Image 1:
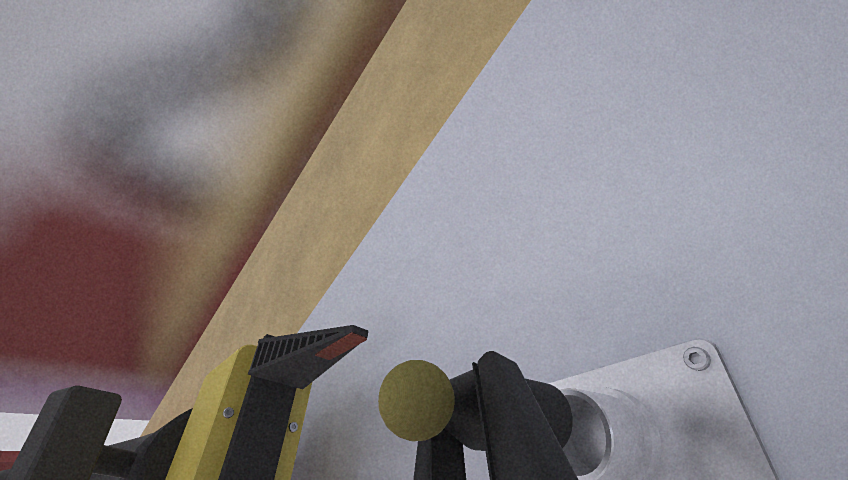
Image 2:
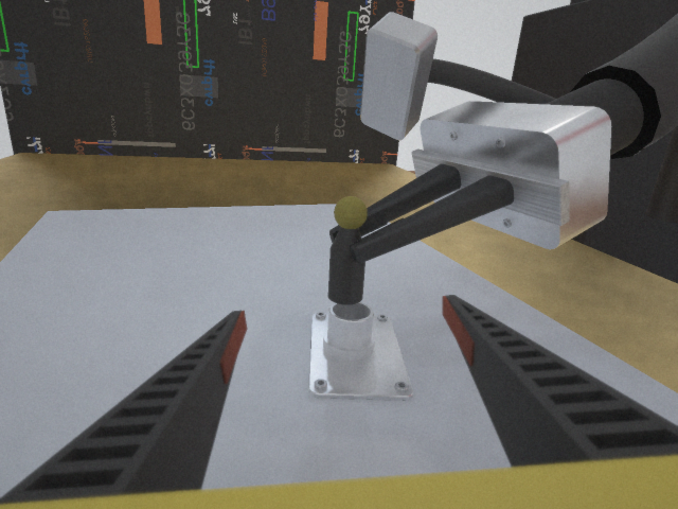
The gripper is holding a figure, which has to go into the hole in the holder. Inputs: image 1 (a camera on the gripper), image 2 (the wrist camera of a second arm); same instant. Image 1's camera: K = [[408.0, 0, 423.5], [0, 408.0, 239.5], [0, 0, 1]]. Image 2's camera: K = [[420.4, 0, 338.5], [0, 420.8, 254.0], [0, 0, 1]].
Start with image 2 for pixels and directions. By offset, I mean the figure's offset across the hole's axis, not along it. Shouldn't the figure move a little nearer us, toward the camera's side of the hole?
No
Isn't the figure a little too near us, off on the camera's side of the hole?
Yes
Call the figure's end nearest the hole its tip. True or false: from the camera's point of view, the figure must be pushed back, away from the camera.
True
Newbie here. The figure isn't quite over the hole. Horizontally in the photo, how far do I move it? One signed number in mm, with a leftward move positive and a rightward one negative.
-4 mm
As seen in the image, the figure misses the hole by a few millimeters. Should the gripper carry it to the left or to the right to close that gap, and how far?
To the right, 4 mm
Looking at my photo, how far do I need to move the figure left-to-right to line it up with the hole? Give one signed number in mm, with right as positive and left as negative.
+4 mm
